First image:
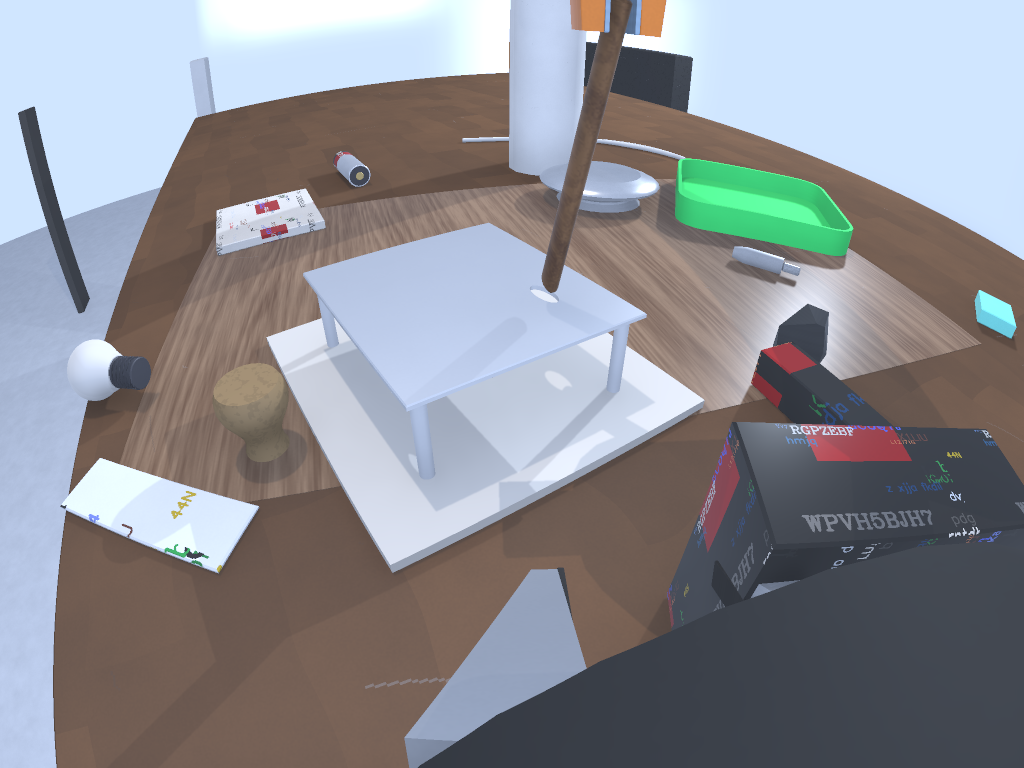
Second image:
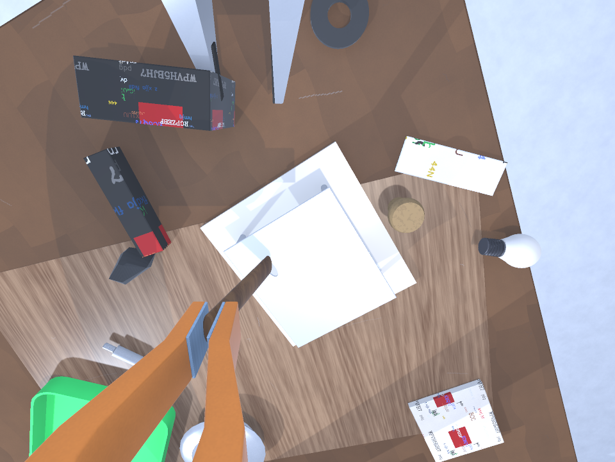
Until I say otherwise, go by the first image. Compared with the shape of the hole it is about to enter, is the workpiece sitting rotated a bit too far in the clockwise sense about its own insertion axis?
Yes
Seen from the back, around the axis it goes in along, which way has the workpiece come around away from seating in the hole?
Clockwise
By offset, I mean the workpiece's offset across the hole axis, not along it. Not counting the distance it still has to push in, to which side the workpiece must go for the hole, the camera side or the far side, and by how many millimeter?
To the far side, 7.2 mm.
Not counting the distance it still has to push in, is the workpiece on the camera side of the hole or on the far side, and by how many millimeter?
On the camera side, 7.2 mm.
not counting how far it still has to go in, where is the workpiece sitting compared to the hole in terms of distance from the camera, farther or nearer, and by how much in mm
nearer, 7.2 mm
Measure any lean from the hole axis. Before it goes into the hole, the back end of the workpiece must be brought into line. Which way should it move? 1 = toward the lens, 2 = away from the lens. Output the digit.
2
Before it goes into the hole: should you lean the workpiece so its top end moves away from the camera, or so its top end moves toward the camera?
away
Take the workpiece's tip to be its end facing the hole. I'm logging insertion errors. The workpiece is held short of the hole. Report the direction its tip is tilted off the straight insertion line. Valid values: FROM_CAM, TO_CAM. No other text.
FROM_CAM
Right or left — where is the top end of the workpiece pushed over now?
It is pushed over to the right.
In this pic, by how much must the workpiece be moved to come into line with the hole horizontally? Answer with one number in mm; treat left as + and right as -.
+1.7 mm
